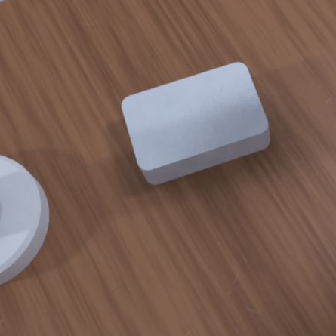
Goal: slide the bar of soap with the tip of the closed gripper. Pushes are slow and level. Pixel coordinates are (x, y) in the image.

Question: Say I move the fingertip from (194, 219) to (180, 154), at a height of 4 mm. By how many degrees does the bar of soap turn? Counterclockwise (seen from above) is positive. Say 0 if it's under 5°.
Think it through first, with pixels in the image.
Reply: In the image, it goes mostly up.
The center of mass is at (196, 122). Projected to the push's height, it's at (198, 128).
The push's line passes left of the center of mass.
Pushing up, left of the center of mass, turns it clockwise.
Answer: -16
